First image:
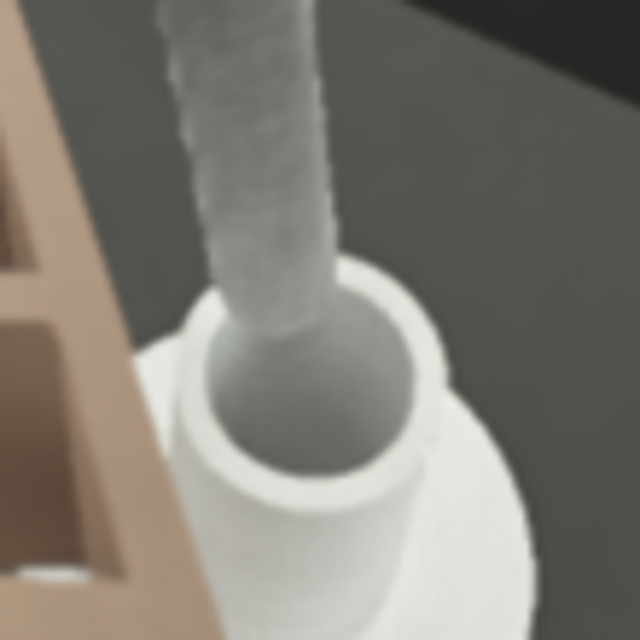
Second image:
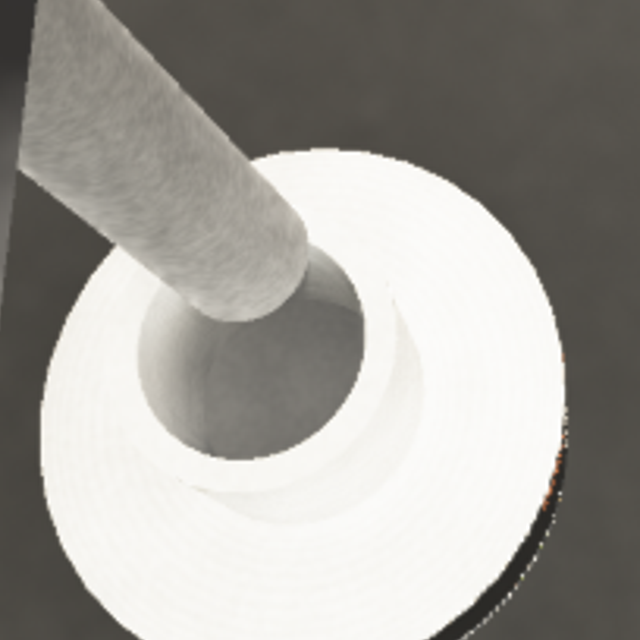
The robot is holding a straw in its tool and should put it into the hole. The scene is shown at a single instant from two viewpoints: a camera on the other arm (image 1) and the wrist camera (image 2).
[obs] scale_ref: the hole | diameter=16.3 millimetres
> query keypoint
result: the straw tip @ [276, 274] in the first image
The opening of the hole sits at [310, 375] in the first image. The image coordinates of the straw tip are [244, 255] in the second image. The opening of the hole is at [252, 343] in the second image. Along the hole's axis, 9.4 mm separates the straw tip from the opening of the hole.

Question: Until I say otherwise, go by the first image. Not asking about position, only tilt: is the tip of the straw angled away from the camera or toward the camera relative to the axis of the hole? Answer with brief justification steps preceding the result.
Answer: If it were straight, the straw would be seen about 29° from end-on
It's seen about 25° from end-on
Its back end leans 29 - 25 = 4° toward the camera, so its tip points away from the camera
=> Away
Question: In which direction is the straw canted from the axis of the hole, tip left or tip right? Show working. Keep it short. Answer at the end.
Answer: Tip at [276, 274]
30 mm back along its center line: [244, 67]
If it were straight, that would be at [310, 42]
The difference has a component of 60.7 px left
At about 15.79 px/mm, that's 60.7 / 15.79 = 3.8 mm
Its back end leans asin(3.8 / 30) = 7° that way, so its tip points right
=> Right
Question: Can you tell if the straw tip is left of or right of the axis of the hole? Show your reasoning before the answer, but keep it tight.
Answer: Tip at [276, 274], hole at [310, 375]
Gap along the axis ≈ 9.4 mm
Pushed straight in, it lands at [267, 335]
Its miss has a component of 49.4 px left
Scale that way ≈ 13.15 px/mm
Offset = 49.4 / 13.15 = 3.8 mm
=> Left
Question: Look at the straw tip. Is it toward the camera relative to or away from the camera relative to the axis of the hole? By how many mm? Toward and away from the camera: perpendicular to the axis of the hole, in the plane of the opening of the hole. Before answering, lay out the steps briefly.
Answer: Tip at [276, 274], hole at [310, 375]
Gap along the axis ≈ 9.4 mm
Pushed straight in, it lands at [267, 335]
Its miss has a component of 31.9 px away from the camera
Scale that way ≈ 12.29 px/mm
Offset = 31.9 / 12.29 = 2.6 mm
=> Away, 2.6 mm
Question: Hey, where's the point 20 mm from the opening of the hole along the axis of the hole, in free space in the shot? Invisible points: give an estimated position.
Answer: [335, 242]
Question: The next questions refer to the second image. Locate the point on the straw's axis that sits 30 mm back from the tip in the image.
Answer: [100, 123]
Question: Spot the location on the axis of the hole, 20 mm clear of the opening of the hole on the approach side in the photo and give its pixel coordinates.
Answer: [209, 296]
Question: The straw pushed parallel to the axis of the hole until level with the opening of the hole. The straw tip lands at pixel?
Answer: [262, 280]
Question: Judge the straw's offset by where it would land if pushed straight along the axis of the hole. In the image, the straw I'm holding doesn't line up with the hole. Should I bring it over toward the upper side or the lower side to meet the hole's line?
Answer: lower
